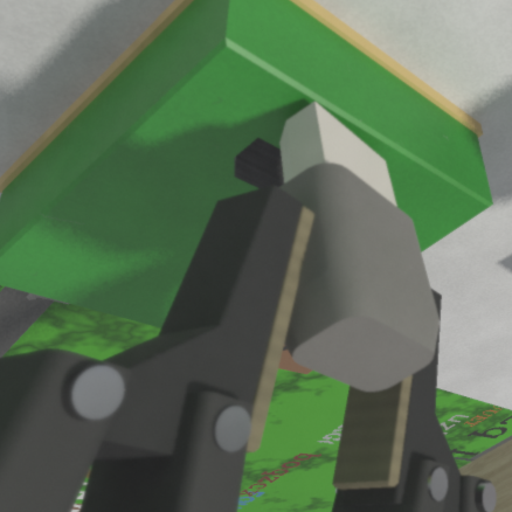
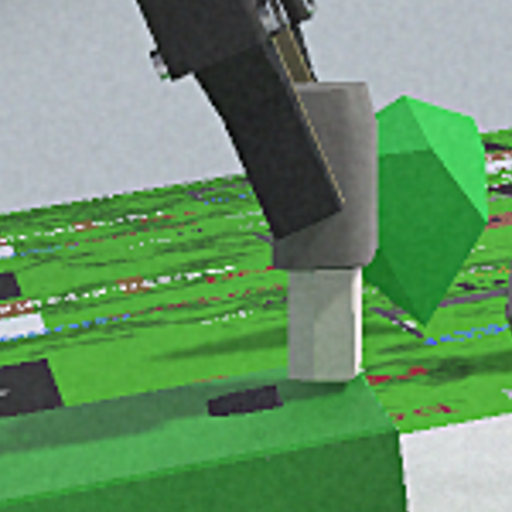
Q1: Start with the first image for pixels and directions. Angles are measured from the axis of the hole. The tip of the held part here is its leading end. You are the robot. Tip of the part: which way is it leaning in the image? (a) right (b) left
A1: b
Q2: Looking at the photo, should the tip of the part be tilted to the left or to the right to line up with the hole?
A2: To the right.
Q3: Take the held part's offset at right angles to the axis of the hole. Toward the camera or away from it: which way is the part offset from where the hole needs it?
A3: Toward
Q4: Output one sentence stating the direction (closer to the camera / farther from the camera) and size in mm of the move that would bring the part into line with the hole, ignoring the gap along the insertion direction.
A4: Move it 10.4 mm farther from the camera.
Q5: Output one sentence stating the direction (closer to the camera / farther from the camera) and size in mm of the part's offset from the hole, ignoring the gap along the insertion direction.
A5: The part is 10.4 mm closer to the camera.
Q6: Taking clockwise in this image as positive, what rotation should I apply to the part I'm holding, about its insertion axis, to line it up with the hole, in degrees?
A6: -10°
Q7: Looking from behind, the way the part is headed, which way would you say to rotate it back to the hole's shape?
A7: Counterclockwise.
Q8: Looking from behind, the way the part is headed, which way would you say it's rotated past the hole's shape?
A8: Clockwise.
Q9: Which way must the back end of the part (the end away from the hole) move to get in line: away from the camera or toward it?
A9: Away from the camera
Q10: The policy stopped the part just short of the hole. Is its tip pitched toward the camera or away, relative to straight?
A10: Its tip is pitched away from the camera.
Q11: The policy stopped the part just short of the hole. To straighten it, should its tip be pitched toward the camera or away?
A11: Its tip should be pitched toward the camera.
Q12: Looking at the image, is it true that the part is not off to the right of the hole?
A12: No
